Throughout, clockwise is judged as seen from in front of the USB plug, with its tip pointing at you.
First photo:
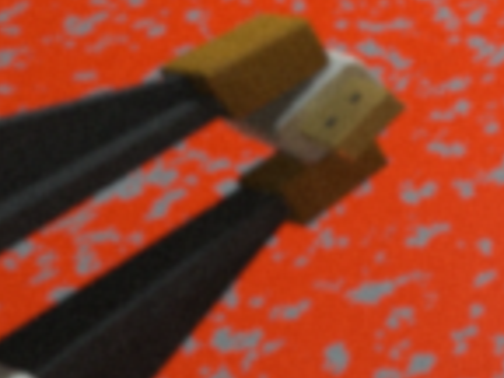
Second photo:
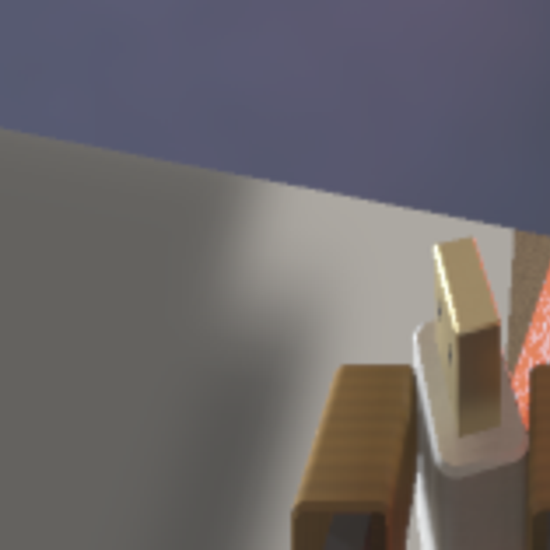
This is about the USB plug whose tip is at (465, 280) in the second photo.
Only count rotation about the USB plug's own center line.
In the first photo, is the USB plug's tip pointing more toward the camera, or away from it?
toward
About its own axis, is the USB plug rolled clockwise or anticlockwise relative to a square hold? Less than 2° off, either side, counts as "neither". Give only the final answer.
anticlockwise
